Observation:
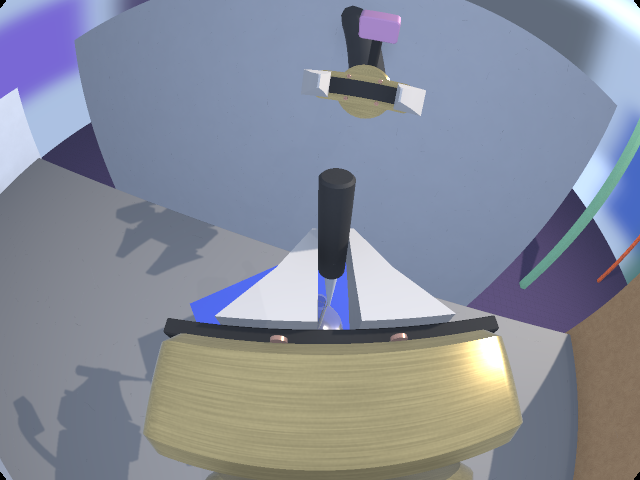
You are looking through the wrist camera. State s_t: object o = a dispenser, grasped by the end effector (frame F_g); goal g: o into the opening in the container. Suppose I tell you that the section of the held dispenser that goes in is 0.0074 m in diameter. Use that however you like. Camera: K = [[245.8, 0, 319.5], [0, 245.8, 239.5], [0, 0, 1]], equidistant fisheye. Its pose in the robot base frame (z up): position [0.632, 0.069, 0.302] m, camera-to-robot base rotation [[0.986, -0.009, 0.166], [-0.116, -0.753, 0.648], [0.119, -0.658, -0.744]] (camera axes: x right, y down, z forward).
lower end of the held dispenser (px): (328, 305)
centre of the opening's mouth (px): (319, 301)
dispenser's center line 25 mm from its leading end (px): (330, 281)
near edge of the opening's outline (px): (317, 306)
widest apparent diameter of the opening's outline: 13 px
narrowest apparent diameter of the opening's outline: 11 px
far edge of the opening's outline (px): (321, 295)
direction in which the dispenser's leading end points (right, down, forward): [-0.01, 0.69, 0.72]
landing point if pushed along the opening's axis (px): (328, 306)
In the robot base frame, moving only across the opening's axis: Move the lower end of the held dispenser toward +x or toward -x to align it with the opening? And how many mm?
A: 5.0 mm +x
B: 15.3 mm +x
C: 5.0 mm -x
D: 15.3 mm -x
C
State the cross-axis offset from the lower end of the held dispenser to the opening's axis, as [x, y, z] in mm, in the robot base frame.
[-5.0, 3.5, 0.0]
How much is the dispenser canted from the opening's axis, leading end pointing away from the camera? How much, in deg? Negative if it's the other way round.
0
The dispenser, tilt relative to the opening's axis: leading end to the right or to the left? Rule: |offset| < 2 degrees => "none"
right
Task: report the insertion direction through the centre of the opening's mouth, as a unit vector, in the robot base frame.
[0.00, 0.00, -1.00]
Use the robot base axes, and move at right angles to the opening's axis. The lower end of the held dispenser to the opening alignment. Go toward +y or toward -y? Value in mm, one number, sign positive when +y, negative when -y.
3.5
